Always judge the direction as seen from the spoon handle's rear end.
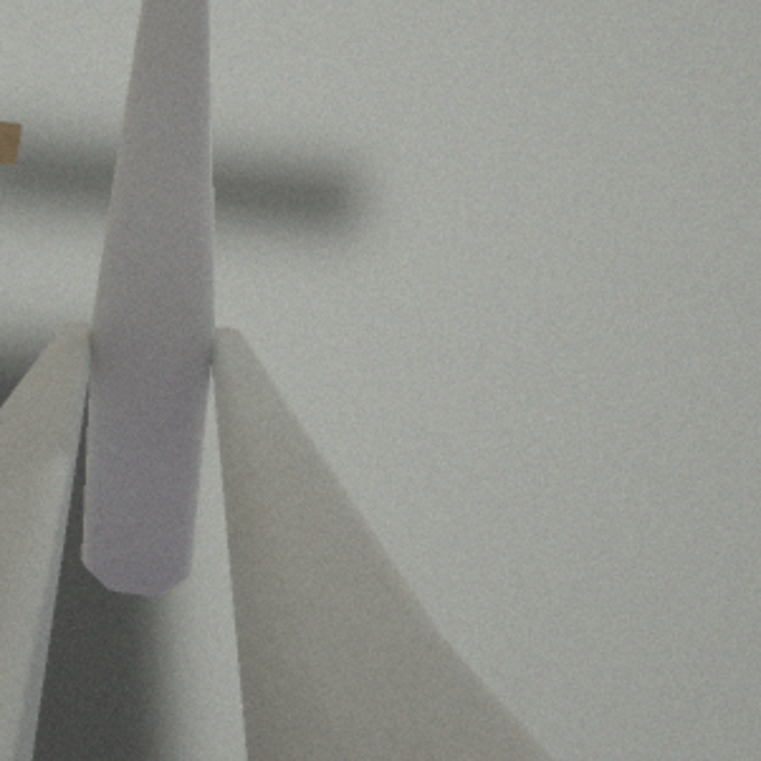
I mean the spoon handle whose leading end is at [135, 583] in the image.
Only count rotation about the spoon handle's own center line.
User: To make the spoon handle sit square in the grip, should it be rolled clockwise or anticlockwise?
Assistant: Anticlockwise
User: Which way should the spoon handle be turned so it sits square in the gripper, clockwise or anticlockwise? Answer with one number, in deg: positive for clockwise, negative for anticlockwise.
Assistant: -4.1
